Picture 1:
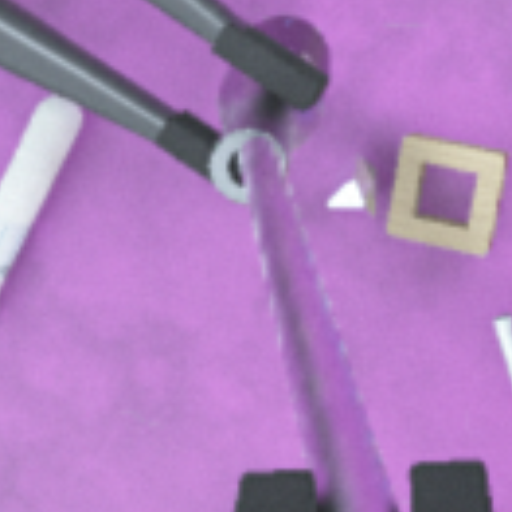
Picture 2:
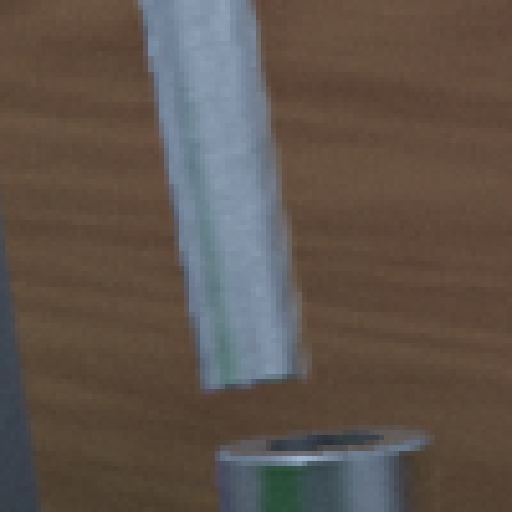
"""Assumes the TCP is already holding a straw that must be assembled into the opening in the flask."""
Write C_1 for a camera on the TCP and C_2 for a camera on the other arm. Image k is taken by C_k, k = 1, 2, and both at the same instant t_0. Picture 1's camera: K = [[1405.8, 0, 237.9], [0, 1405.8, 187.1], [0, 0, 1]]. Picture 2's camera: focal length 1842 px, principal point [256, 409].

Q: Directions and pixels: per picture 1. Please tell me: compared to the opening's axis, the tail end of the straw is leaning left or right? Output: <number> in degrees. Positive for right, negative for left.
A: 8
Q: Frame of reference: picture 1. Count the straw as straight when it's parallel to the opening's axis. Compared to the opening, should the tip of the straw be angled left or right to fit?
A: Right.
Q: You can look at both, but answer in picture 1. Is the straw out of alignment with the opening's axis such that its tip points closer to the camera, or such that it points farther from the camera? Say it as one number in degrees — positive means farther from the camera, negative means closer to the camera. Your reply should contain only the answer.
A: 3
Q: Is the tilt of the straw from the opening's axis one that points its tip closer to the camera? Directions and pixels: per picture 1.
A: No
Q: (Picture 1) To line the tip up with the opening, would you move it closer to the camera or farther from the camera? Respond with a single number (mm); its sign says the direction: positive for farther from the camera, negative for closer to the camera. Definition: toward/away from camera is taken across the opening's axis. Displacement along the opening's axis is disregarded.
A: 4.3
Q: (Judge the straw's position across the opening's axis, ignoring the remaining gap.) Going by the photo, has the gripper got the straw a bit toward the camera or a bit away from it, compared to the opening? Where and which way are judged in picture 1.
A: A bit toward the camera, 4.3 mm.
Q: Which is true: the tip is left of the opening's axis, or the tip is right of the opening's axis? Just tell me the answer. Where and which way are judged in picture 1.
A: Right
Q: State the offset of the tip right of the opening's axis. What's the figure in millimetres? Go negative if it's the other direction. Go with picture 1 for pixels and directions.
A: 1.2
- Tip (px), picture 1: [258, 156]
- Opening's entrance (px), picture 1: [248, 168]
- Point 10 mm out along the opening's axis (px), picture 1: [243, 182]
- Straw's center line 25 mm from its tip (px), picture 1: [268, 191]
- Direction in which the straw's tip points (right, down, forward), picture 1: [-0.06, -0.27, 0.96]
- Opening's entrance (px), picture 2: [324, 441]
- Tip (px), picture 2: [258, 381]
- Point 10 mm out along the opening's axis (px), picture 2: [314, 302]
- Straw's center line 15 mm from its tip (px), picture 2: [225, 176]
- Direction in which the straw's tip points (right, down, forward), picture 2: [0.16, 0.99, -0.04]
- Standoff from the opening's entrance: 4.6 mm
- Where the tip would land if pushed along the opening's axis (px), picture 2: [263, 445]
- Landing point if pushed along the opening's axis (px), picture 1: [260, 150]
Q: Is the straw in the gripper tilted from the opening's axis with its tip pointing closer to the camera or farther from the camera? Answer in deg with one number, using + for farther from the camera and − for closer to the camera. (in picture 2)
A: -7
